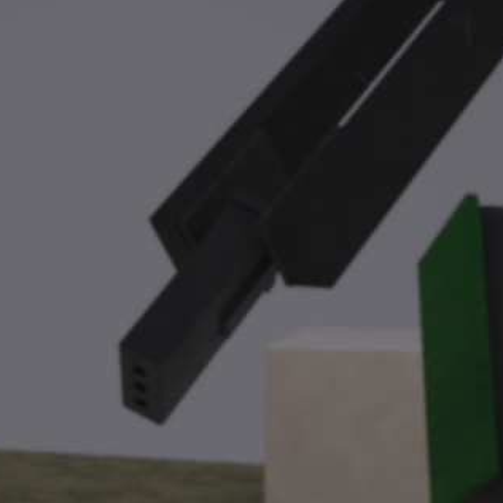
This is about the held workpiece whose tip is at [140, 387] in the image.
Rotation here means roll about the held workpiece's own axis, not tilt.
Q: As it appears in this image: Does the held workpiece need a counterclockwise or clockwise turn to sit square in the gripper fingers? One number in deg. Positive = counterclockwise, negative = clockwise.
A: 30
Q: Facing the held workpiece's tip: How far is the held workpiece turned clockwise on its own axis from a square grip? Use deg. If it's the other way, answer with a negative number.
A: 30
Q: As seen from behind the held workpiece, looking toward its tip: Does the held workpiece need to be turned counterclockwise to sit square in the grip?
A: no
